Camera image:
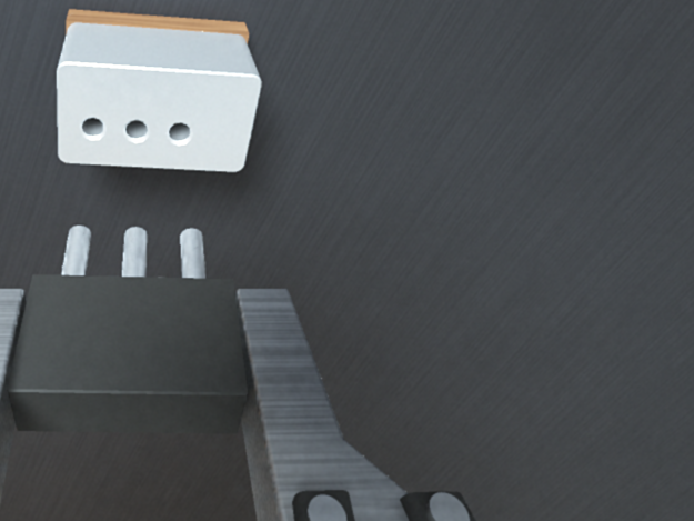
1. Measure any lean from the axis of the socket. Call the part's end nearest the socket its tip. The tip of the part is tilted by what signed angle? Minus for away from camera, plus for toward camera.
+4°
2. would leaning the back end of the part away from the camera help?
no
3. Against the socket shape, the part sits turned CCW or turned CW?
CCW
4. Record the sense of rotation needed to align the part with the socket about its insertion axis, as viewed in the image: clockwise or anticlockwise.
clockwise
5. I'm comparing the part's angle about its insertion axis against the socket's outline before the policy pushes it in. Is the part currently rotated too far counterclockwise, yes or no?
Yes.
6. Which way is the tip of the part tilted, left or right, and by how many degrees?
Right, 2 degrees
